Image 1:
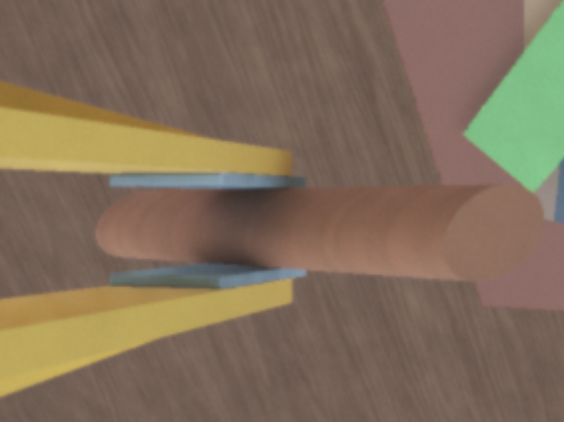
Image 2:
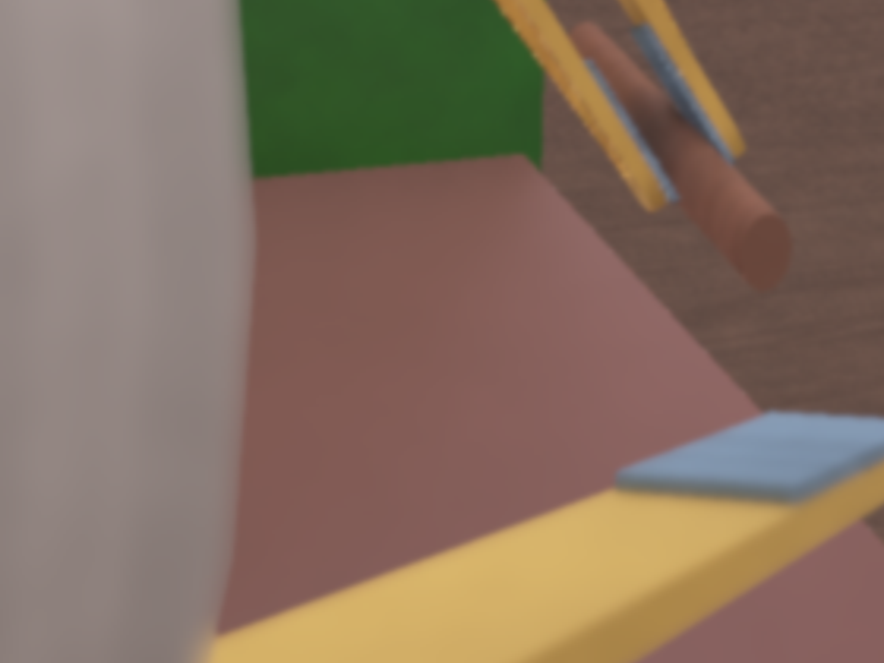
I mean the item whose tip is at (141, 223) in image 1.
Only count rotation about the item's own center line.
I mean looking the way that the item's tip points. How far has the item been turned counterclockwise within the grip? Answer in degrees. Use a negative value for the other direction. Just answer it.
+17.1

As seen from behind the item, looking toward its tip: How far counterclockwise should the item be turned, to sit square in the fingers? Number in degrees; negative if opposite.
-17.1

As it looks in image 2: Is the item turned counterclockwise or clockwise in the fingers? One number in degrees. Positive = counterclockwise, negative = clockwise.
-17.1

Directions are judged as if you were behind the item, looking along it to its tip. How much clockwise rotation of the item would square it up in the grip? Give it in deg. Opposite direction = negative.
+17.1
